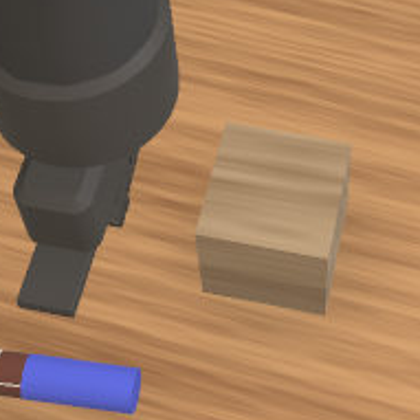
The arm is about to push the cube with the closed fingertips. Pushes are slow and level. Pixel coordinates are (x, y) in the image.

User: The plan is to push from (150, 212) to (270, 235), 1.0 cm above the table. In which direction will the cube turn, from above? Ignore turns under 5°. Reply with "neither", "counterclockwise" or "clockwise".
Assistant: neither
